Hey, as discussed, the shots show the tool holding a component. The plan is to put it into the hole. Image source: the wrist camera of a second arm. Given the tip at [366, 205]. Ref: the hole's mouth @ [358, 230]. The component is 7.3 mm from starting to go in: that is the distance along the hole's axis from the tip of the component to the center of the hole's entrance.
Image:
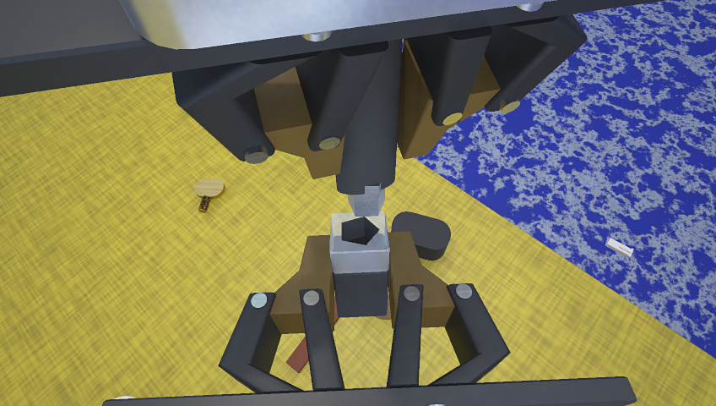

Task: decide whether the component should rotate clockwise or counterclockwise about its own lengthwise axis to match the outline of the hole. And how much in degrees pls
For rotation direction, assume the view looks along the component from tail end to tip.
16 degrees clockwise
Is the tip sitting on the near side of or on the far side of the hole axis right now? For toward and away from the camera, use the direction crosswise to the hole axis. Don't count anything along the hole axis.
Far side
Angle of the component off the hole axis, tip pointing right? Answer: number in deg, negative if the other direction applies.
0
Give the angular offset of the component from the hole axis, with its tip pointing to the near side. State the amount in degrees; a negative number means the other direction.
0
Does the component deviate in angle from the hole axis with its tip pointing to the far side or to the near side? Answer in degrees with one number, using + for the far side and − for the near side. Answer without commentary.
0
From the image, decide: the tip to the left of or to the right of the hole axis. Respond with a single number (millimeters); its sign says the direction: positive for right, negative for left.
3
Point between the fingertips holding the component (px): [363, 139]
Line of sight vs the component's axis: 48 degrees
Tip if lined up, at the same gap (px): [358, 214]
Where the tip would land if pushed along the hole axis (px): [366, 222]
